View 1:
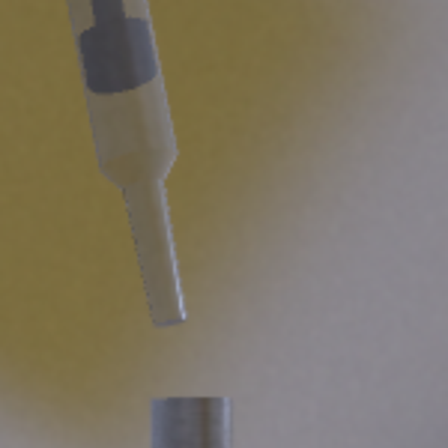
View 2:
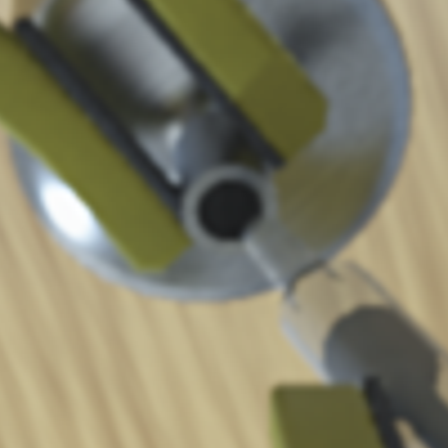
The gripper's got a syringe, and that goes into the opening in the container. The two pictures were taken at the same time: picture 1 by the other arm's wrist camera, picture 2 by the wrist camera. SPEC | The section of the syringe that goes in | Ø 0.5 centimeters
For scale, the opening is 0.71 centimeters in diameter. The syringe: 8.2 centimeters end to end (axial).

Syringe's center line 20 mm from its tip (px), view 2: [328, 306]
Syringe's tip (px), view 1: [170, 322]
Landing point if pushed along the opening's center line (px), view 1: [170, 399]
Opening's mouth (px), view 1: [192, 399]
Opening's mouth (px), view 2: [230, 210]
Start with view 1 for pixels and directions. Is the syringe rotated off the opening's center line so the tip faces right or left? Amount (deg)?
11° right
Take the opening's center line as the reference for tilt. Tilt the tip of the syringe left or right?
Left
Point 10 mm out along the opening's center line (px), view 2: [237, 246]
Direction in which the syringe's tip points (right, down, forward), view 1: [0.17, 0.98, -0.10]
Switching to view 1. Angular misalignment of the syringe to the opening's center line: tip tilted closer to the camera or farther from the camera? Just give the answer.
Closer
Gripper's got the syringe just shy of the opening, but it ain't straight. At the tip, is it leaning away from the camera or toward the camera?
Toward
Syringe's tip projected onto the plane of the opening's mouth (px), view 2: [255, 203]
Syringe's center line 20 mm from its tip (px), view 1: [138, 163]
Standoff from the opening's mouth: 9 mm
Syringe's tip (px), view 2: [263, 235]
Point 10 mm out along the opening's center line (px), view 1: [192, 315]
